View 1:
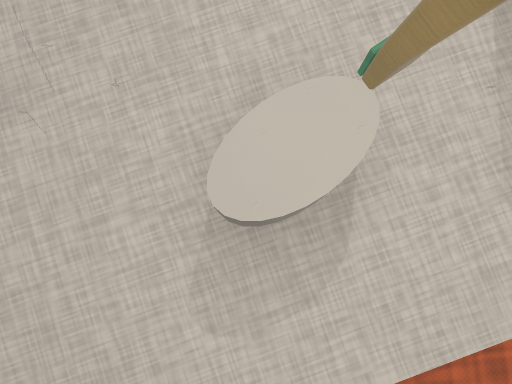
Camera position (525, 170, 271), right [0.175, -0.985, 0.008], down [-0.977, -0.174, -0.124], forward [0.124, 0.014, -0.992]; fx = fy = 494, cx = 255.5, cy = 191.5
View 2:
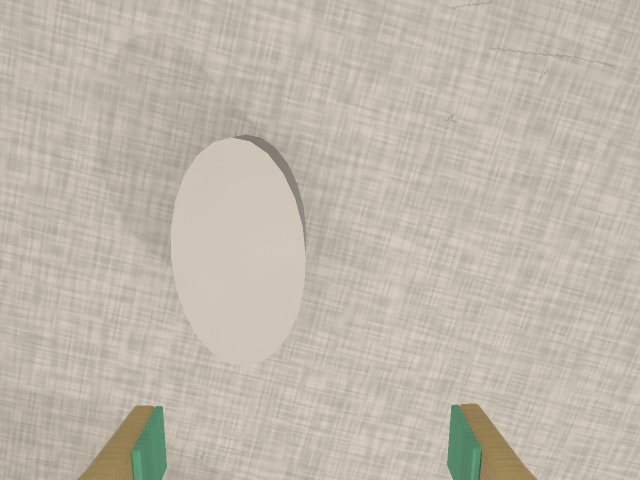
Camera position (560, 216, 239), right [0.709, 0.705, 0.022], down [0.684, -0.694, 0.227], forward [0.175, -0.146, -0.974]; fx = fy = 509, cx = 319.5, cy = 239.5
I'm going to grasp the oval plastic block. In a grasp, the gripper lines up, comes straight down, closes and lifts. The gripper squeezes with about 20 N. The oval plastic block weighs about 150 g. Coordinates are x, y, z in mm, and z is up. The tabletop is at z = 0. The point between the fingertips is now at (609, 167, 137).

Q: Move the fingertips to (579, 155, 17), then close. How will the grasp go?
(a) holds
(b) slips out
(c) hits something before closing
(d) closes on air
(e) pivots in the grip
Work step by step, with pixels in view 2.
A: Open fingertips: (171, 249) and (314, 249)
Their height above the table: 17 mm
Way in: clear.
The fingers overlap it by 28 mm from their tips.
Width at the pads: 52 mm
Once gripped, the pads press on it head-on.
Weight: about 150 g
Center of mass: (245, 244), 4 mm horizontally from the middle of where it's gripped
The pads can hold that.
Answer: a
